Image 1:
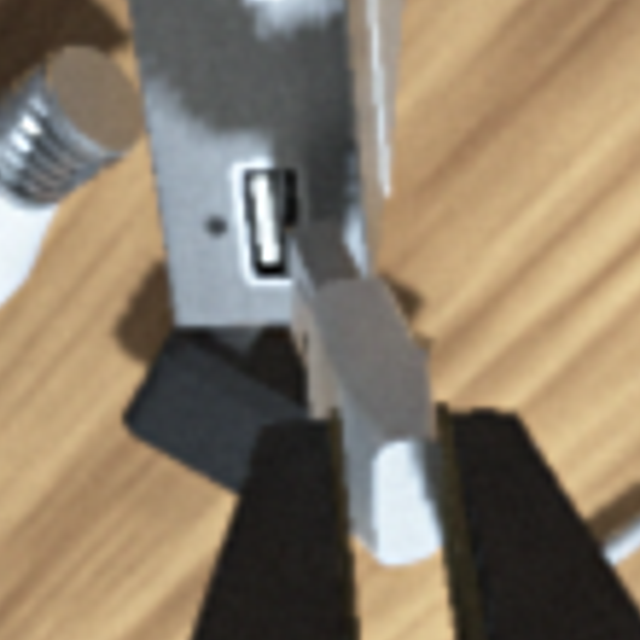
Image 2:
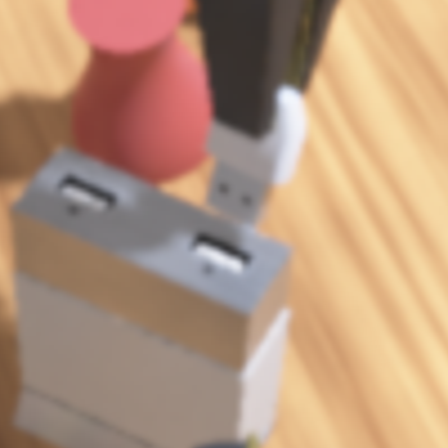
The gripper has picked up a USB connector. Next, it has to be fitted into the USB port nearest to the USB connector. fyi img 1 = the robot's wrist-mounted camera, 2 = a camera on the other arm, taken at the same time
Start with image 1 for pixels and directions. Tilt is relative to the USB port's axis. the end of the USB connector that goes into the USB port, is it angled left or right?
left
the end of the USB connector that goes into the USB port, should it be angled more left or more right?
right
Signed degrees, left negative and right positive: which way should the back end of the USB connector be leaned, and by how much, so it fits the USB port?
-18.5°
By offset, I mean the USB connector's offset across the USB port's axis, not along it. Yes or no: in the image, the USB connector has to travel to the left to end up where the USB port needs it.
Yes
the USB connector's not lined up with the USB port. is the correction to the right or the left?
to the left
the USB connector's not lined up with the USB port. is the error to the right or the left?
to the right
